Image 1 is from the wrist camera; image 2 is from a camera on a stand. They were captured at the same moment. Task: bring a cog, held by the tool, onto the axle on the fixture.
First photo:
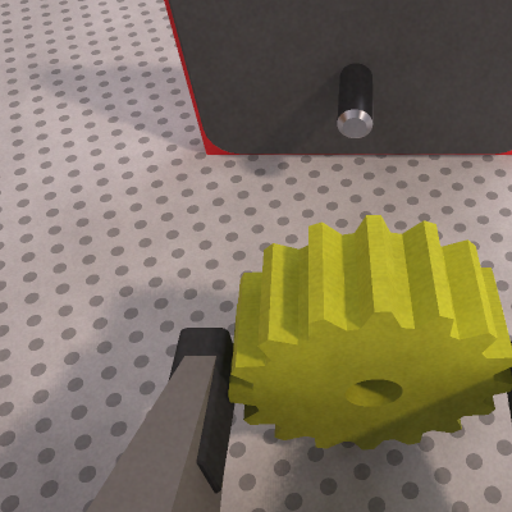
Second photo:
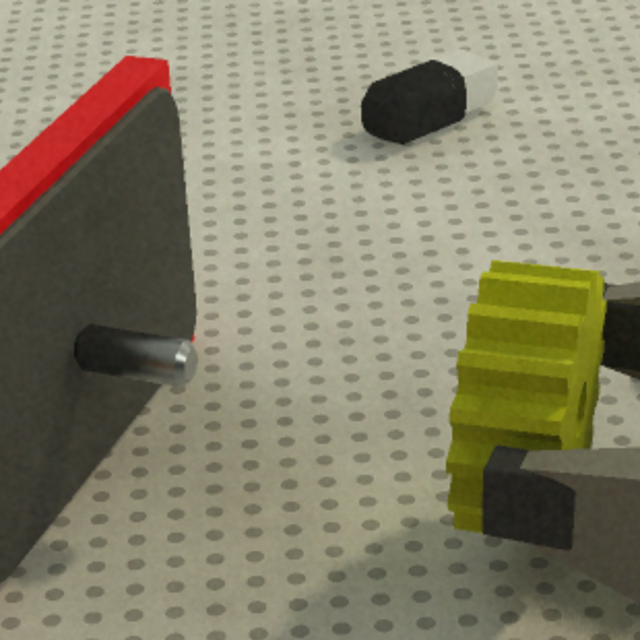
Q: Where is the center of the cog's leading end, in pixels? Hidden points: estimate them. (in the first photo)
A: (367, 304)
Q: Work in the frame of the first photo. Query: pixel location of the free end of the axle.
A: (354, 127)
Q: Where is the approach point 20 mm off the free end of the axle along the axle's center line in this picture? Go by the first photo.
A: (353, 172)
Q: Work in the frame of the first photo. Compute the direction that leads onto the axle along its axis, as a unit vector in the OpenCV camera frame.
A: [0.00, -0.77, 0.64]
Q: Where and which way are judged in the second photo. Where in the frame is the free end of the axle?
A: (191, 364)
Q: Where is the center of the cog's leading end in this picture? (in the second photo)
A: (477, 396)
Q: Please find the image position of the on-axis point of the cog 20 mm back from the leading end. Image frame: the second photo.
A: (569, 408)
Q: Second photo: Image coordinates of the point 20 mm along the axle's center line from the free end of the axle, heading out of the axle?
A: (272, 378)
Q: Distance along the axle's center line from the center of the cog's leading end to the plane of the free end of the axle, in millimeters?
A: 66.4 mm
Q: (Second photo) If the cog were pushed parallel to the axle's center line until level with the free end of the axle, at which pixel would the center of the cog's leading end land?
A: (197, 350)
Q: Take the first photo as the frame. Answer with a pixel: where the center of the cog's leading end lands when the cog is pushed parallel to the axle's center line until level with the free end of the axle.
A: (368, 124)
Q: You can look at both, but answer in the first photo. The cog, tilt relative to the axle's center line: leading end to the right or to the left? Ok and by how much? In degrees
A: Left, 4°
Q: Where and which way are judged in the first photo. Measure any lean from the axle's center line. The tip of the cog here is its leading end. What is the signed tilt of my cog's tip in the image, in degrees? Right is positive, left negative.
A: -4°
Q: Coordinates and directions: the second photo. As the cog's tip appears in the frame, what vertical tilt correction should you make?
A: Tip tilted up
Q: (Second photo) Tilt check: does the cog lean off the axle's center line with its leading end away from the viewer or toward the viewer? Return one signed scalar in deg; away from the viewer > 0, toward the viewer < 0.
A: -3
